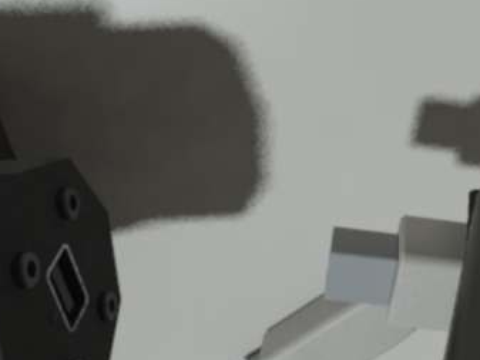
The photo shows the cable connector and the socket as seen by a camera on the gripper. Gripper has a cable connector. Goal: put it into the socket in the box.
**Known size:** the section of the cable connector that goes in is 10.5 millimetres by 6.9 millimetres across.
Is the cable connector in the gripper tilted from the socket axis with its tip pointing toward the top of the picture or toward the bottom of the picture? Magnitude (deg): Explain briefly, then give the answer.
Tip at (328, 262)
20 mm back along its center line: (449, 276)
If it were straight, that would be at (451, 254)
The difference has a component of 21.8 px toward the bottom of the picture
At about 6.04 px/mm, that's 21.8 / 6.04 = 3.6 mm
Its tail end leans asin(3.6 / 20) = 10° that way, so its tip points toward the top of the picture
=> up, 10 deg
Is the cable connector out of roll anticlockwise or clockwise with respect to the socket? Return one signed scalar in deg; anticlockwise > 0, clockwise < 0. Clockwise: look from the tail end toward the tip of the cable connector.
4
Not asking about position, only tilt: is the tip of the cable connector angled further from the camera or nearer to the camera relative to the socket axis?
nearer
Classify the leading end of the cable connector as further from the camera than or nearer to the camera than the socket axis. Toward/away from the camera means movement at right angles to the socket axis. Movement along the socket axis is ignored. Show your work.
Tip at (328, 262), socket at (68, 288)
Gap along the axis ≈ 39.4 mm
Pushed straight in, it lands at (74, 279)
Its miss has a component of 6.6 px further from the camera
Scale that way ≈ 3.01 px/mm
Offset = 6.6 / 3.01 = 2.2 mm
=> further
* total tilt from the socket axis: 13 deg
